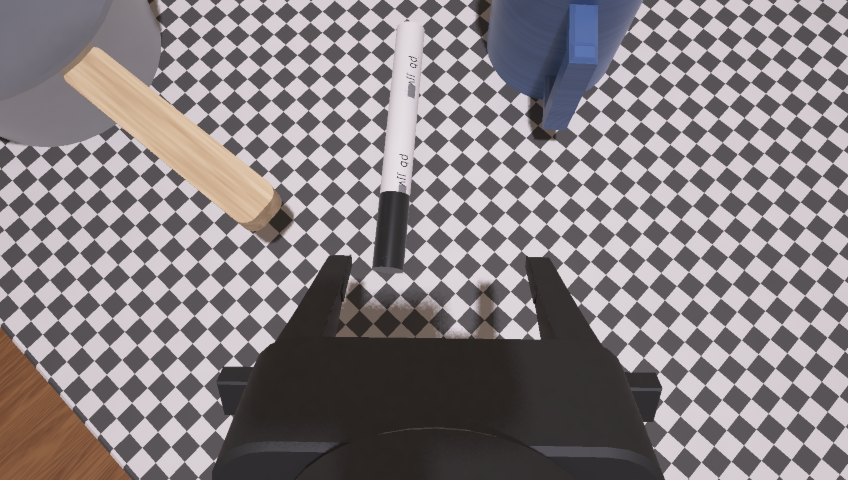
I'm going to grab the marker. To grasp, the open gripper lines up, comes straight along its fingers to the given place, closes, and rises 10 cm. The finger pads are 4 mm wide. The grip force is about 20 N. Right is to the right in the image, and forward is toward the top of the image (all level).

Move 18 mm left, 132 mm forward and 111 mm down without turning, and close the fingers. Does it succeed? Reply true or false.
true

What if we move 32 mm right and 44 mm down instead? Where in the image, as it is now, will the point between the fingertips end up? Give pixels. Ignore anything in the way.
[518, 284]

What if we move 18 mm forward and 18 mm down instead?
[438, 221]

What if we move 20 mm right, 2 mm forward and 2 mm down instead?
[500, 256]

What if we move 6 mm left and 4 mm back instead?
[420, 273]

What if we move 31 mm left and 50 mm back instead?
[335, 423]

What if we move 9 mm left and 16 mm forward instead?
[410, 211]

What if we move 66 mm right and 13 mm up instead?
[657, 250]

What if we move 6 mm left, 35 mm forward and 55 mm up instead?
[413, 75]
